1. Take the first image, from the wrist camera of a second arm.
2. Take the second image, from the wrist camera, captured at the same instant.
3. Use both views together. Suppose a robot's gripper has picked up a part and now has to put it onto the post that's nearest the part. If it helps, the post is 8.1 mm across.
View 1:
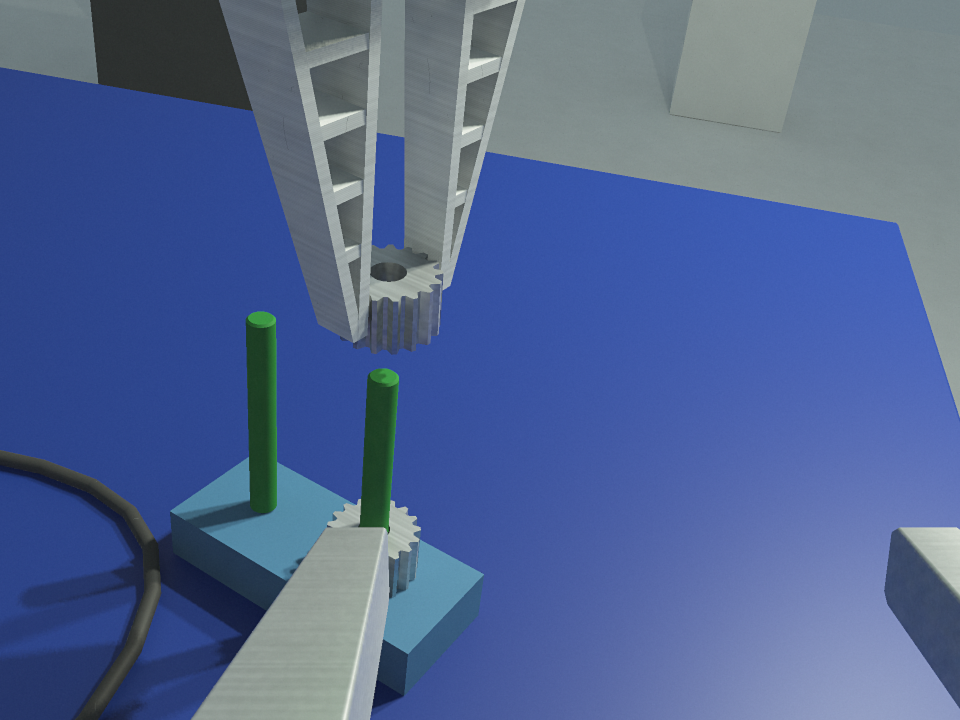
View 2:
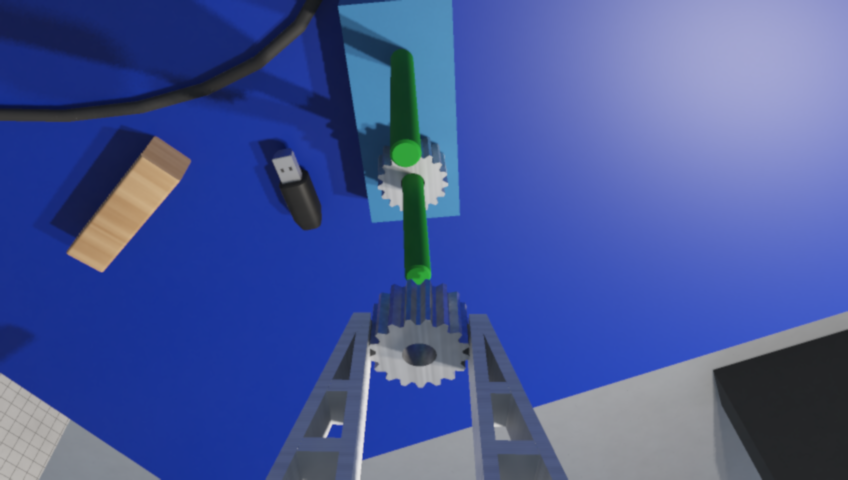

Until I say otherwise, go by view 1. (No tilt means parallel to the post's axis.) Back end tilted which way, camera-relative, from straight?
Toward the camera.
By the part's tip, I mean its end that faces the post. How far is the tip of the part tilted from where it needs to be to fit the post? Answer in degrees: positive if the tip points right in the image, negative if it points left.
+1.7°
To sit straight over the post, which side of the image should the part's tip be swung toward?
Left
